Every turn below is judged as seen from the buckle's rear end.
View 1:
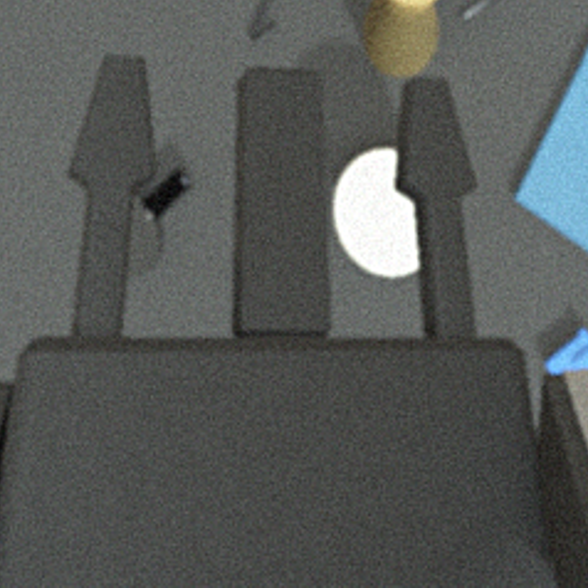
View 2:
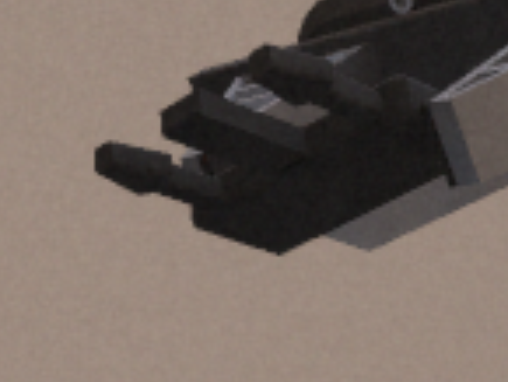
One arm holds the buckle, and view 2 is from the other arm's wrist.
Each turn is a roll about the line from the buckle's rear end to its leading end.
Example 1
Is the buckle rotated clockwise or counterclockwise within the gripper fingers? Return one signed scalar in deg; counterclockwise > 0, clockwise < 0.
-15

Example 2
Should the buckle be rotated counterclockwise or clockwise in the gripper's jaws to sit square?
Counterclockwise
